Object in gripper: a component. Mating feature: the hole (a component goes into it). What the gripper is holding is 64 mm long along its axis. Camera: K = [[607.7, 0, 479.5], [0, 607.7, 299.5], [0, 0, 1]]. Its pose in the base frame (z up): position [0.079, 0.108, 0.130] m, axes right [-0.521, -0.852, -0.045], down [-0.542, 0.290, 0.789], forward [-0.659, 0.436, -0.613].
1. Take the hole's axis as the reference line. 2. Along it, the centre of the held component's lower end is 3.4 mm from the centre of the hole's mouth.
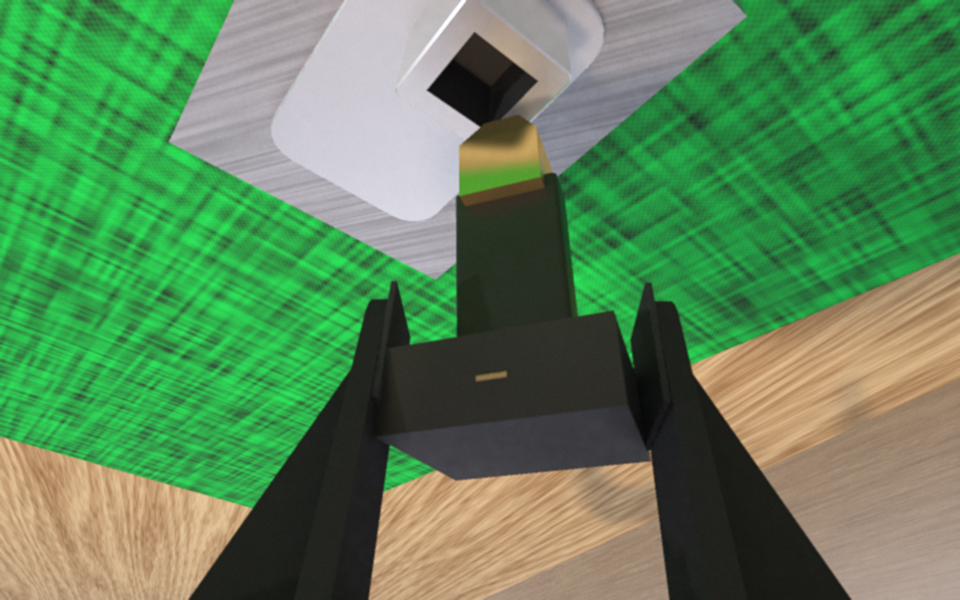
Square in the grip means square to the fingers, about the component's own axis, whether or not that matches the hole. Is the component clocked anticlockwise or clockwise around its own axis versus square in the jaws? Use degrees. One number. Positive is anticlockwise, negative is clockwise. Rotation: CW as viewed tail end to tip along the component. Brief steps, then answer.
Across its tip, its midline runs from [489, 135] to [523, 126]
Square in the fingers, that would run from [489, 132] to [523, 130]
So it's rolled about 16° anticlockwise
Final answer: 16
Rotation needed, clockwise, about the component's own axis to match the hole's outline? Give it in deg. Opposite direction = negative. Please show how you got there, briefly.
Across its tip, its midline runs from [489, 135] to [523, 126]
Matched to the hole, that would run from [495, 140] to [517, 120]
So it's rolled about 33° clockwise
Final answer: -33
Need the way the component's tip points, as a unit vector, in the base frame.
[0.18, -0.03, -0.98]
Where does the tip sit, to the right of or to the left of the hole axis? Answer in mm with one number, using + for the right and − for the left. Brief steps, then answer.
Tip at [506, 131], hole at [481, 85]
Gap along the axis ≈ 3.4 mm
Pushed straight in, it lands at [506, 120]
Its miss has a component of 26.8 px to the right
Scale that way ≈ 5.07 px/mm
Offset = 26.8 / 5.07 = 5.3 mm
Final answer: 5.3
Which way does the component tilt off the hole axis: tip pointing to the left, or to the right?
left
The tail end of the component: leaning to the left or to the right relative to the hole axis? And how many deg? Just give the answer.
right, 4°
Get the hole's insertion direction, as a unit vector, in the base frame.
[0.00, 0.00, -1.00]
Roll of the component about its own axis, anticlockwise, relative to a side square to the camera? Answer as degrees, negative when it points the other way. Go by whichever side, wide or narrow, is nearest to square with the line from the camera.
14
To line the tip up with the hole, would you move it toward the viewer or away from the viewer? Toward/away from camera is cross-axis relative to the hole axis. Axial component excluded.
toward
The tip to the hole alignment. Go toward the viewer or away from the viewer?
toward
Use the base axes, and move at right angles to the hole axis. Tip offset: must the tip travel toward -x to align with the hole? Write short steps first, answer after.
Move to the right ≈ -5.3 mm, along [-0.54, -0.84, 0.00]
Move away from the viewer ≈ -7.6 mm, along [-0.84, 0.54, 0.00]
x: -5.3 × -0.54 + -7.6 × -0.84 = 9.2 mm
Final answer: no
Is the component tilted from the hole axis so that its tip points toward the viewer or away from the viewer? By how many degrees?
toward, 9°
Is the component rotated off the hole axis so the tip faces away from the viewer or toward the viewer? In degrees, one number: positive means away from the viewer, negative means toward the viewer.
-9
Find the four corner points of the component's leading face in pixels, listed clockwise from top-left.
[484, 123], [518, 114], [527, 138], [495, 146]
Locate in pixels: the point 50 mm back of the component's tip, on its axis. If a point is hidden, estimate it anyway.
[520, 365]
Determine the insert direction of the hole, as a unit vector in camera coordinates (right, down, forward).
[0.05, -0.79, 0.61]
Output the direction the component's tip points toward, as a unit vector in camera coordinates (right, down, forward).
[-0.02, -0.88, 0.47]
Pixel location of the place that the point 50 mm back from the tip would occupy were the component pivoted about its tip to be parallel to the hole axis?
[500, 339]
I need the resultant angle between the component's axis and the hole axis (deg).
10°
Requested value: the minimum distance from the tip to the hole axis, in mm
9.3 mm
